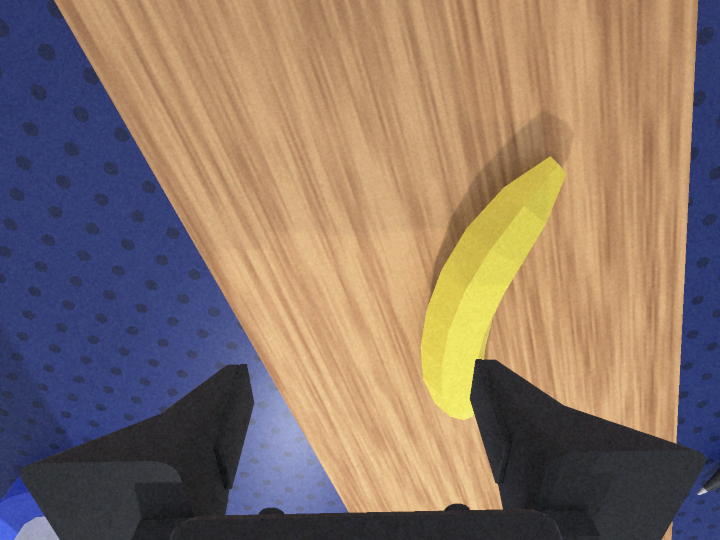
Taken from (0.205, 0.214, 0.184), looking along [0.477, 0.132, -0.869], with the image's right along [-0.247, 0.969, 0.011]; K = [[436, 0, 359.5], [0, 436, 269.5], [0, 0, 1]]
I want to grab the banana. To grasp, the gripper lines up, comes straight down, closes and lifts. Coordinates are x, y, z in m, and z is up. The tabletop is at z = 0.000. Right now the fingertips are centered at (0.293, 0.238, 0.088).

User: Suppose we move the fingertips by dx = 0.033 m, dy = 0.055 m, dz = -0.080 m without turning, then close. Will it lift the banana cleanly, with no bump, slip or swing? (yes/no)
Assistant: yes

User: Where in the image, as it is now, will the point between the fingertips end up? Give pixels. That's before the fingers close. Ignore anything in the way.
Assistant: (449, 335)

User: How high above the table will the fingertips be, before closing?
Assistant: 0.009 m

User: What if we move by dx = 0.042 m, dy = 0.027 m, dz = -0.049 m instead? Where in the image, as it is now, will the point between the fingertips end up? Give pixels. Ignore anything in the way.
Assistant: (396, 381)

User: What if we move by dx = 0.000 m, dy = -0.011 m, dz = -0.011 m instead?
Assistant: (328, 349)

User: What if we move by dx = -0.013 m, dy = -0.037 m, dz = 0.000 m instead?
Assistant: (239, 322)

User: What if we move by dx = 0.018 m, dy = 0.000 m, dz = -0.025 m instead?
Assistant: (348, 366)
